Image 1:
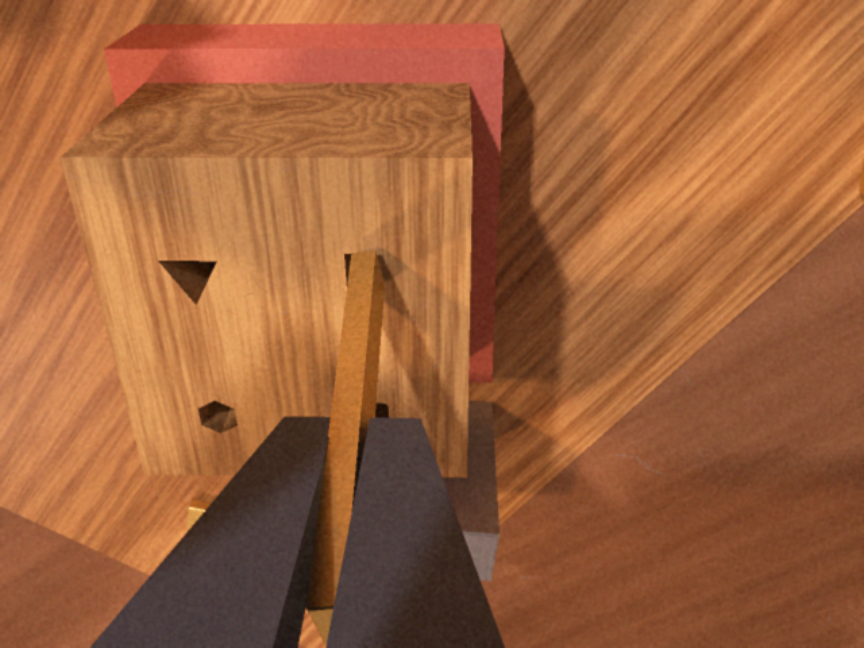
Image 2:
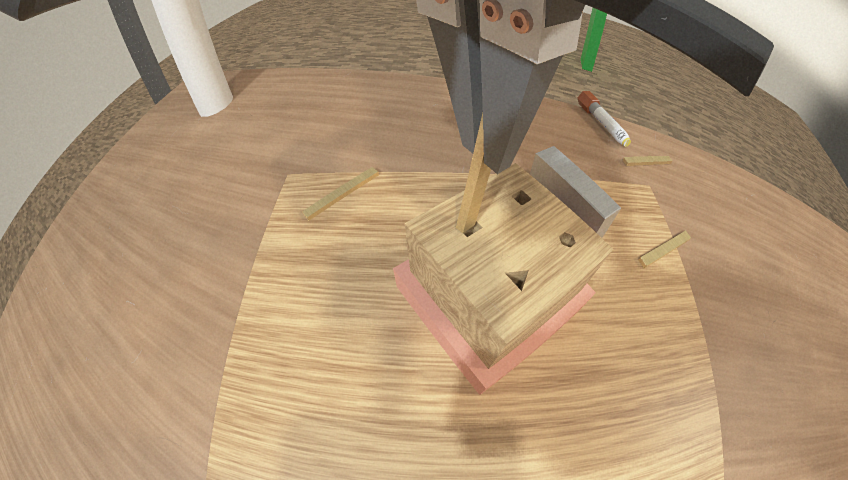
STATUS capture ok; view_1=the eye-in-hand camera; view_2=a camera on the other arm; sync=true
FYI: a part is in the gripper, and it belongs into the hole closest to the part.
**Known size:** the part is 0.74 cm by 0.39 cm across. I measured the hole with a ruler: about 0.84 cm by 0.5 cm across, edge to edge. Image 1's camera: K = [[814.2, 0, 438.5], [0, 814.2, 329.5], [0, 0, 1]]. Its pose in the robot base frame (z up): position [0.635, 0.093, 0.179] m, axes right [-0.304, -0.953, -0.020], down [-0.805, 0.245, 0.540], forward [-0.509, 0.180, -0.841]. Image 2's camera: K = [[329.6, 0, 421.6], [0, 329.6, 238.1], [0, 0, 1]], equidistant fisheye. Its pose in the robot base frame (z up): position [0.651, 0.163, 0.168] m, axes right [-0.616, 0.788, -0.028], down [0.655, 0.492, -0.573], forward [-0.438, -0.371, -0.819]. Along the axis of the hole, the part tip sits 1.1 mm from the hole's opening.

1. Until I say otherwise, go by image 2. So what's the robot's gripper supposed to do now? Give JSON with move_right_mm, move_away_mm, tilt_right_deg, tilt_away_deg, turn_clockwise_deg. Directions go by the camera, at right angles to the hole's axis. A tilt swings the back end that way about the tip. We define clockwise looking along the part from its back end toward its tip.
{"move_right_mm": 2.5, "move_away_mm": 0.5, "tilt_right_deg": -6, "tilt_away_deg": -8, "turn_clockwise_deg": 8}

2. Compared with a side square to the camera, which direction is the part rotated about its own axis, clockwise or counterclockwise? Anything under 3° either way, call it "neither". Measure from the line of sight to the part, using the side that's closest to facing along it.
clockwise

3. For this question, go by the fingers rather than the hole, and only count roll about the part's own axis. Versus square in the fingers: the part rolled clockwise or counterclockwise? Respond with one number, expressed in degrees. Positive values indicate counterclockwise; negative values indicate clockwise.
9
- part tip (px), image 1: (368, 269)
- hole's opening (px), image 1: (360, 276)
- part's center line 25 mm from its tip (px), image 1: (357, 378)
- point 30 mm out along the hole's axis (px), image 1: (338, 385)
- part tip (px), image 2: (465, 226)
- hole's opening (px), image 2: (471, 228)
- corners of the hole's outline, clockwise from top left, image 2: (459, 229), (475, 219), (482, 227), (467, 237)
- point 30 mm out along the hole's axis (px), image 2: (478, 175)
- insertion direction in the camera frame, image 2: [0.03, 0.57, 0.82]
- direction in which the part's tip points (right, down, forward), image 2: [-0.09, 0.66, 0.75]
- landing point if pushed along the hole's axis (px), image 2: (464, 228)
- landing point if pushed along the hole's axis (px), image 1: (369, 265)

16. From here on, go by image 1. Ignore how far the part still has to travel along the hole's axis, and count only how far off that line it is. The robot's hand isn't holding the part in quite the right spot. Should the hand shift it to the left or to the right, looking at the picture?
It should shift it to the left.

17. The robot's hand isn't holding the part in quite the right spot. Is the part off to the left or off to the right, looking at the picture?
It's off to the right.
